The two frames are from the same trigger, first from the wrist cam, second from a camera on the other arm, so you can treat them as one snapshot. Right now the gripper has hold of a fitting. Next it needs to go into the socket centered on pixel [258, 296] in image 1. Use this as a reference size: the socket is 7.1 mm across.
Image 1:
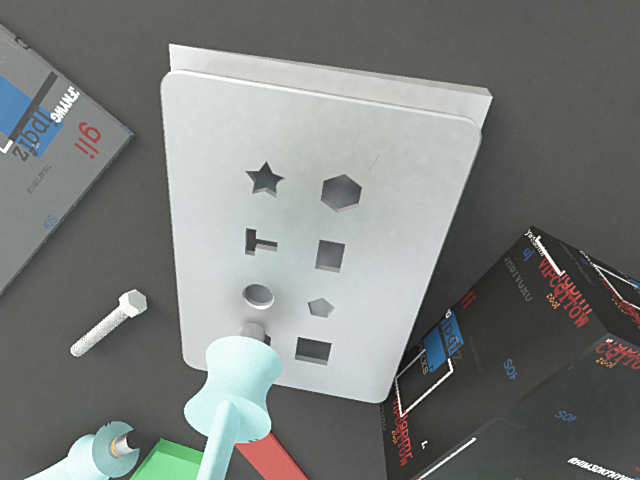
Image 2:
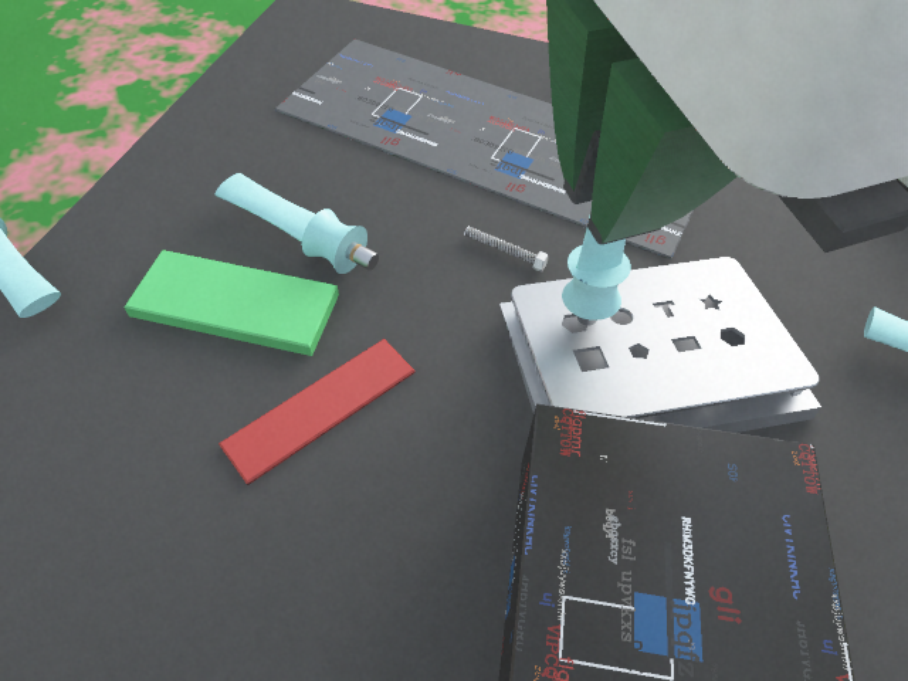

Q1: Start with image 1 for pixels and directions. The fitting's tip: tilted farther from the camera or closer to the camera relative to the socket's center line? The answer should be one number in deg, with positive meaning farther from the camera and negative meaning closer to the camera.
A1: -1

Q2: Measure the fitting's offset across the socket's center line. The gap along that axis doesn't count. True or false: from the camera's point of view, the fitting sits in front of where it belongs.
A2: False

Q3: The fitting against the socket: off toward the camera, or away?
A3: away

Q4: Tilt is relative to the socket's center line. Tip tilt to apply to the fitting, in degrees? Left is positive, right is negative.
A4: -2°

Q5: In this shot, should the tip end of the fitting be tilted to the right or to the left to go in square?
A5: It should be tilted to the right.
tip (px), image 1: (253, 331)
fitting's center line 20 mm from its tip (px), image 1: (232, 401)
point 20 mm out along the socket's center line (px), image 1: (233, 362)
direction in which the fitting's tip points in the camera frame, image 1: [0.10, -0.58, 0.81]
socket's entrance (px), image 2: (621, 316)
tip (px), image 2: (587, 318)
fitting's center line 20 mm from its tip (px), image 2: (596, 274)
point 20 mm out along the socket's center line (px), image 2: (634, 270)
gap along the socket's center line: 0.7 mm
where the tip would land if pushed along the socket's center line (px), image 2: (586, 319)
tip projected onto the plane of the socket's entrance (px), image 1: (253, 329)

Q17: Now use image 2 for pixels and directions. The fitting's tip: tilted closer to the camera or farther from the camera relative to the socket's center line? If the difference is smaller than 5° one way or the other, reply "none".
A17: none

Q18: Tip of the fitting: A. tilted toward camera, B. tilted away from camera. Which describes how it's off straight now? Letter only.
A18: B
